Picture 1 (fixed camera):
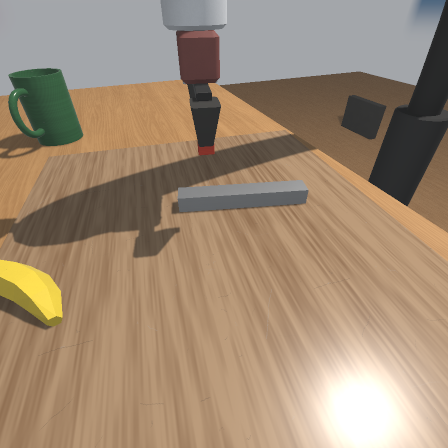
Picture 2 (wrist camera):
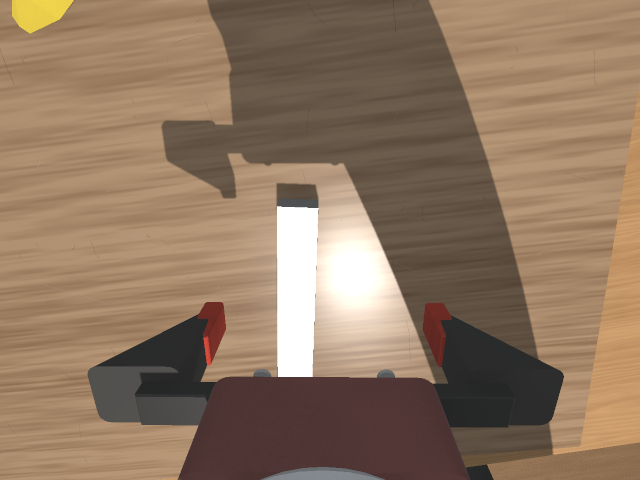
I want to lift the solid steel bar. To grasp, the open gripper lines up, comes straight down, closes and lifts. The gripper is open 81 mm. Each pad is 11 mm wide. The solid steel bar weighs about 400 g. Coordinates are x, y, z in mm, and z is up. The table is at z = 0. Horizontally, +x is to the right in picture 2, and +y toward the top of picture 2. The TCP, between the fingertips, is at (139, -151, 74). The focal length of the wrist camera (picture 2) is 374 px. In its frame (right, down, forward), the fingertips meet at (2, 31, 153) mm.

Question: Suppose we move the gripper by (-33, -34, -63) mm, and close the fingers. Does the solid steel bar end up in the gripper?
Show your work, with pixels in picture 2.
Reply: Open fingertips: (201, 307) and (336, 307)
Their height above the table: 10 mm
Way in: clear.
The fingers overlap it by 7 mm from their tips.
Width at the pads: 22 mm
Once gripped, the pads press on it head-on.
Weight: about 400 g
Center of mass: (296, 313), 5 mm horizontally from the middle of where it's gripped
The pads can hold that.
Answer: Yes

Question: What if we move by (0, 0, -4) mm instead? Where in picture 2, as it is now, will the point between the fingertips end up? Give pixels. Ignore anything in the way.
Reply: (324, 312)

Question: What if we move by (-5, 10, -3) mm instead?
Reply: (311, 291)

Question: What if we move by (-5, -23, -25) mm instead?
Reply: (313, 327)
